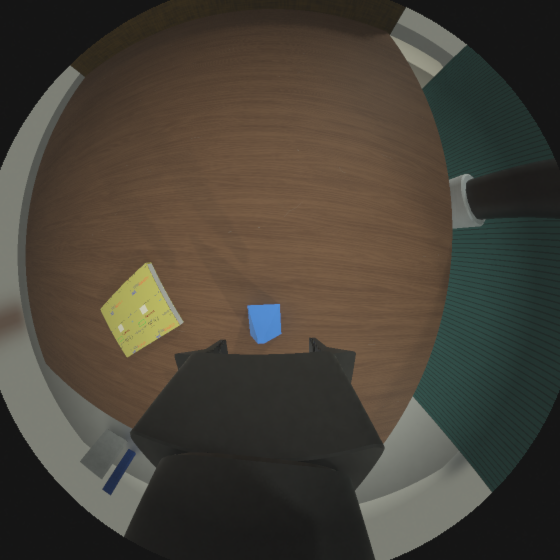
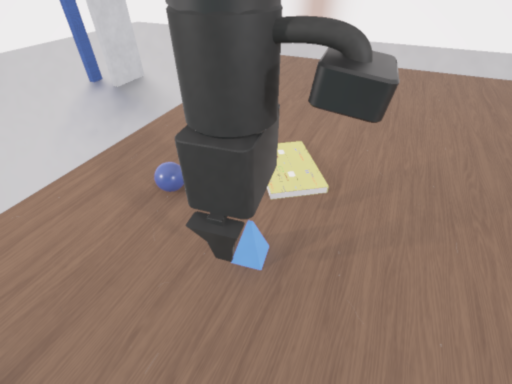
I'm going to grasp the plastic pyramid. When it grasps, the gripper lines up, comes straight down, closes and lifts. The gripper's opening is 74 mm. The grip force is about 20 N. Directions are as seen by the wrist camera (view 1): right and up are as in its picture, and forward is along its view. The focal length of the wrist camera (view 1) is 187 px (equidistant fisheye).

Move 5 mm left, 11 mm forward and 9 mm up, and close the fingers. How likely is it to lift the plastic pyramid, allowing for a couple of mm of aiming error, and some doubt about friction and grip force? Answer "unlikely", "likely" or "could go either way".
likely

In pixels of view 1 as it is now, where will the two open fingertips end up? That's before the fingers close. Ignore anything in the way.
[225, 334] and [302, 332]

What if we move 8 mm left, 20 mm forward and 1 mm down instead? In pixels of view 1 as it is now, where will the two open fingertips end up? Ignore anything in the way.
[225, 340] and [298, 339]

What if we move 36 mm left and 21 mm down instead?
[194, 363] and [269, 366]

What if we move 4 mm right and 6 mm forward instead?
[233, 345] and [312, 343]

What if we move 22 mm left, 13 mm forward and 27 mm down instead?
[212, 364] and [284, 365]
